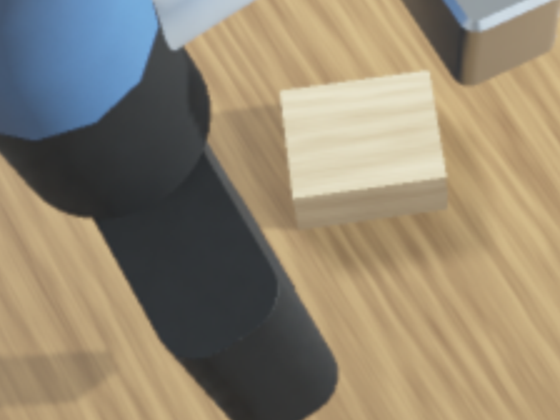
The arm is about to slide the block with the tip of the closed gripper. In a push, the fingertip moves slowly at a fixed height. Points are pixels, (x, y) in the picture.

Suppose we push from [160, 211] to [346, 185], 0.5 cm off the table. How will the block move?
It slides, and turns counterclockwise by about 25° (seen from above).
